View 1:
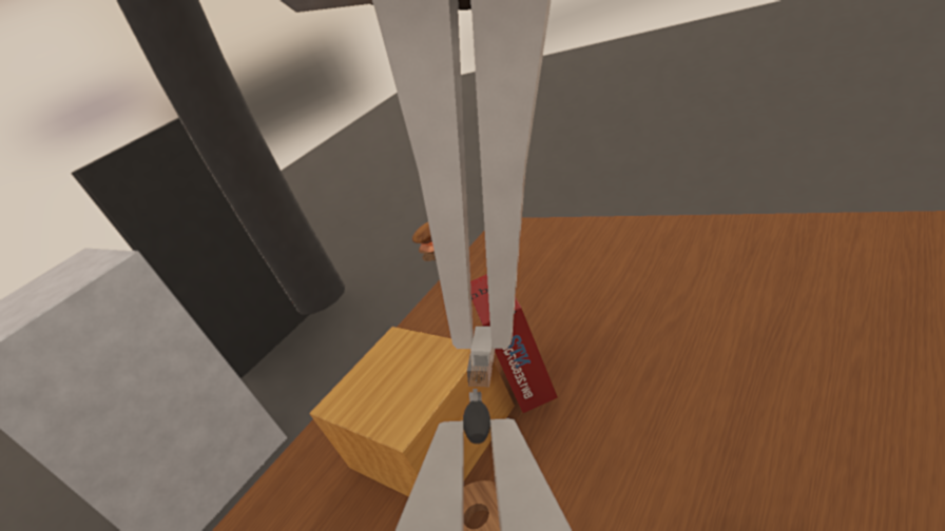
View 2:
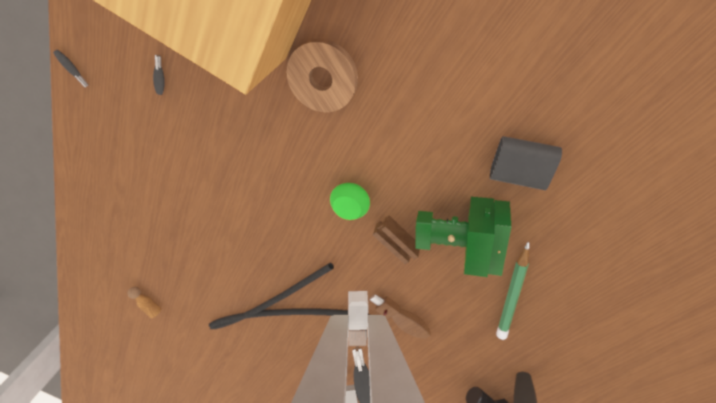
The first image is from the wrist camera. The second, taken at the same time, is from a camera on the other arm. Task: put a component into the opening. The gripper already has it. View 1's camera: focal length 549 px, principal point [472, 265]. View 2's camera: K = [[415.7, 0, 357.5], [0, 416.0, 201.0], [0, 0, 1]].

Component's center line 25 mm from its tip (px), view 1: [477, 432]
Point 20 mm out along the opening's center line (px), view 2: [356, 367]
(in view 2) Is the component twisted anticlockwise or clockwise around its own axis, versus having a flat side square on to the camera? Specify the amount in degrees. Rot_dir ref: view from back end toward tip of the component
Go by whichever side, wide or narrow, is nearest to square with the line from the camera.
Unclear from this view: somewhere between 5° clockwise and 25° anticlockwise. A closer look or another angle would help.
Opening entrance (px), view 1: [478, 378]
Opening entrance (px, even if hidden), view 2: [357, 338]
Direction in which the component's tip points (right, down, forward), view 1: [-0.01, -0.18, 0.98]
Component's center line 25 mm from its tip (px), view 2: [366, 400]
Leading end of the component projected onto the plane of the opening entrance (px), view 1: [478, 378]
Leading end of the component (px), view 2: [357, 348]
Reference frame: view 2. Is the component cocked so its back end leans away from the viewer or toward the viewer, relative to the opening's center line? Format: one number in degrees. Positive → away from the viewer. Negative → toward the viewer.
-20
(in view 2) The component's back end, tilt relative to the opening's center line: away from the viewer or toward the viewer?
Toward
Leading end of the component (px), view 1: [475, 393]
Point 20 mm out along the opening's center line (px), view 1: [469, 426]
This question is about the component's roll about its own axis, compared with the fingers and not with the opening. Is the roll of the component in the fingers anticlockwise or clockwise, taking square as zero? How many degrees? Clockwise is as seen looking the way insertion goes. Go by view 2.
Can't tell exactly from this view: somewhere between 3° clockwise and 26° anticlockwise. I'd look again from closer, or from another side.
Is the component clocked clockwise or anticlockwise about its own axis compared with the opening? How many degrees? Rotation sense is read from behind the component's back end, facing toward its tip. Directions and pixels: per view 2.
Hard to tell from this view: somewhere between 10° clockwise and 20° anticlockwise. A closer look or another angle would help.
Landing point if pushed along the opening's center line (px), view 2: [357, 338]
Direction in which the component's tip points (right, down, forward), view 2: [-0.16, -0.95, -0.26]
